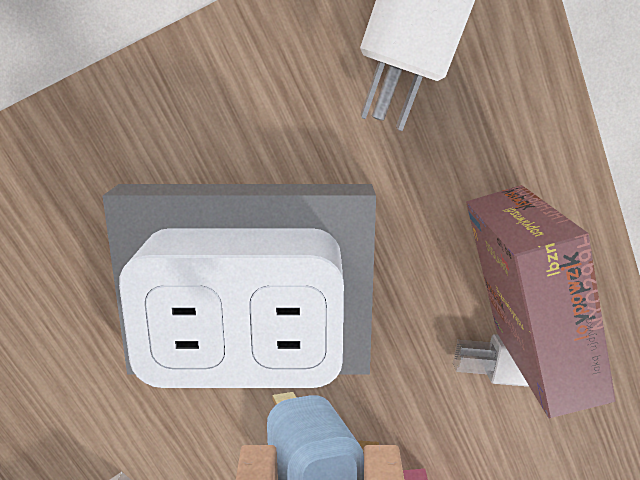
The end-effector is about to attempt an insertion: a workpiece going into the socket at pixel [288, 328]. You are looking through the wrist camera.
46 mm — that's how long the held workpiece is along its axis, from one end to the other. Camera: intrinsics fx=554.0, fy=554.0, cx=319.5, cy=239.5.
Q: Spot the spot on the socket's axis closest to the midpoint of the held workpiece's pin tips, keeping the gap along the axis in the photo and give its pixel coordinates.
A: [283, 370]

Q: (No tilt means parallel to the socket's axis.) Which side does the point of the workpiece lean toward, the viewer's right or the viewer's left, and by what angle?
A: The viewer's left, 16°

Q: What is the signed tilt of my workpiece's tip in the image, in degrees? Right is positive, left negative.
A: -16°

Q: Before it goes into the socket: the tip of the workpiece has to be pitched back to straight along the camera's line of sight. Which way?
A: Toward the lens

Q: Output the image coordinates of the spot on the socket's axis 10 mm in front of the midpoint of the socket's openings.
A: [286, 344]

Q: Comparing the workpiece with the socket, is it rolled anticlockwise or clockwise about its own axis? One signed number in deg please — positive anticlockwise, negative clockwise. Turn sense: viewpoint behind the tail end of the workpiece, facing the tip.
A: 0

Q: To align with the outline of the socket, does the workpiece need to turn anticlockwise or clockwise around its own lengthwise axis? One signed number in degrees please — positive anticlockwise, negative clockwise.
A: 0

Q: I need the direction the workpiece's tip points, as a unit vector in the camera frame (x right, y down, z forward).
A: [-0.29, -0.15, 0.94]

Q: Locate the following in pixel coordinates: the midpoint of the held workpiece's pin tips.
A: [283, 415]

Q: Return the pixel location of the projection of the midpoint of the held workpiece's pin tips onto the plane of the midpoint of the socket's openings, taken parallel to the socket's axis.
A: [287, 368]

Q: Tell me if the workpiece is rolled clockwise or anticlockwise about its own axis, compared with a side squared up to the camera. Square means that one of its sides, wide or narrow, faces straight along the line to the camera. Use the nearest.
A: clockwise

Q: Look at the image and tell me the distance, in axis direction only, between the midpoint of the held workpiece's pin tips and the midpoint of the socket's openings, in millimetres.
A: 25.0

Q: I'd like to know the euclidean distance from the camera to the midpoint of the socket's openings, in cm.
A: 18.7 cm

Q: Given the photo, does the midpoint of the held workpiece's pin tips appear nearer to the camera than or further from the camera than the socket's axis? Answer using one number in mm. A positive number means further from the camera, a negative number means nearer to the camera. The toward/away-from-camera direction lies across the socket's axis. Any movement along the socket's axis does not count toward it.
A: +15.5

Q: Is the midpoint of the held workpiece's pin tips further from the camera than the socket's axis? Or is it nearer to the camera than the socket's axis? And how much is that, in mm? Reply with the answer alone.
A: 15.5 mm further
